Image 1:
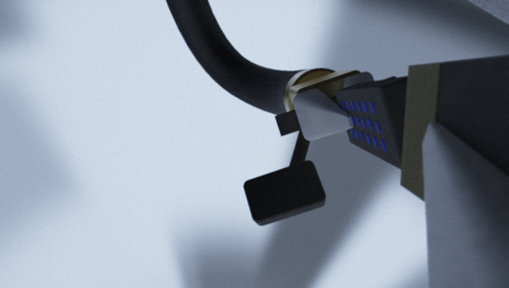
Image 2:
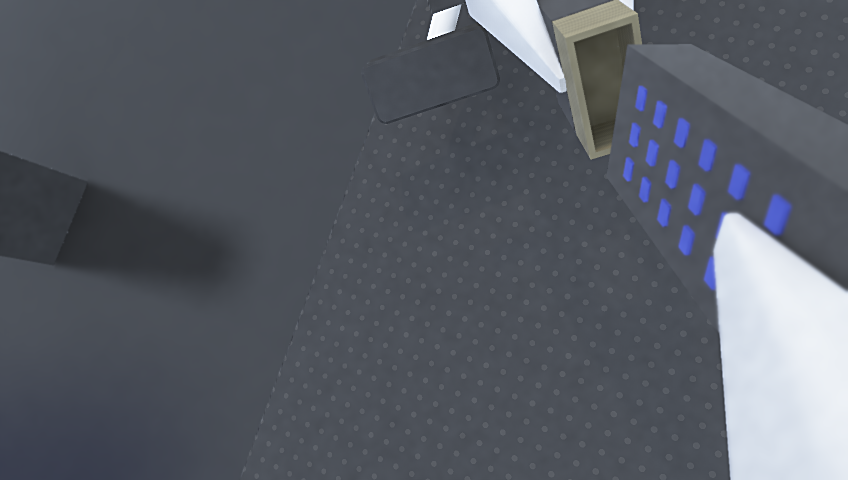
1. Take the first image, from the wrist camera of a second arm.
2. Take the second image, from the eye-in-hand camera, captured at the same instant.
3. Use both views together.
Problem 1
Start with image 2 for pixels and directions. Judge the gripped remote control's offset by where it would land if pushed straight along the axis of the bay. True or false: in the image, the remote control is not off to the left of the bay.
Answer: True
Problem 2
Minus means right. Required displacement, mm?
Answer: 1.7 mm
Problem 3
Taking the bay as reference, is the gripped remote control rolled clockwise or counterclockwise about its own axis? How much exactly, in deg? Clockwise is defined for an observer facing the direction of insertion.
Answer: clockwise, 19°
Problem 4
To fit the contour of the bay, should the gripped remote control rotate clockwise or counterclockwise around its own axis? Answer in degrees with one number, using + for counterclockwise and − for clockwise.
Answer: 19
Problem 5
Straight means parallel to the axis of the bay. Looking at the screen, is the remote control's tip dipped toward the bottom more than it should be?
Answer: Yes
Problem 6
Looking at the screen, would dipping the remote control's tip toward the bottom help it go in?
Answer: No
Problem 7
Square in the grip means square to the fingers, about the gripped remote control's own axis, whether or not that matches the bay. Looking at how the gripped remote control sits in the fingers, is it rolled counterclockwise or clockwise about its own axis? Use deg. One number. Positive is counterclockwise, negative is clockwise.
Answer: 0
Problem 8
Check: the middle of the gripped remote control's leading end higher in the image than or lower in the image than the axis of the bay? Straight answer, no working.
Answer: higher
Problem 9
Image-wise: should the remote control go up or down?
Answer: Down
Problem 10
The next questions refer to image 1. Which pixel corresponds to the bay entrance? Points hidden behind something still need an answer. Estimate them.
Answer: (434, 126)
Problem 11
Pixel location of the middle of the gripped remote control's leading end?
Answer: (411, 123)
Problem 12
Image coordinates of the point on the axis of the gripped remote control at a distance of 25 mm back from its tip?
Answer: (390, 119)
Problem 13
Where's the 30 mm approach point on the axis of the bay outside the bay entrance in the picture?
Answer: (399, 118)
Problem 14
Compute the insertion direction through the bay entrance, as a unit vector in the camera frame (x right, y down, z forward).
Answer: [0.00, 0.17, -0.99]
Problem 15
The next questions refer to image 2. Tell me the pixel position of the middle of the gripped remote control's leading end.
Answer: (645, 112)
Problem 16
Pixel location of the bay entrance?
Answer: (612, 91)
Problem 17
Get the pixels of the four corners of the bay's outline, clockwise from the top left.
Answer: (573, 42), (631, 22), (648, 136), (595, 152)
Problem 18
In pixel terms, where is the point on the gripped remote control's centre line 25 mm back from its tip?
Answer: (682, 146)
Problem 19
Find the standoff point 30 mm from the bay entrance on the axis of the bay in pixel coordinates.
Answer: (644, 128)
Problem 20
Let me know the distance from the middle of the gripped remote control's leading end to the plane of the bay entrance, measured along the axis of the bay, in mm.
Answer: 24.1 mm
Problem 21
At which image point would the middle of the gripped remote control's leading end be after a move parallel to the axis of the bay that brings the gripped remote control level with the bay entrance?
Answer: (619, 84)
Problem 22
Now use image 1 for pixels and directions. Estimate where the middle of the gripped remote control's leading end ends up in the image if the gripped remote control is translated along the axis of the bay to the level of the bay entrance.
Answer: (441, 131)
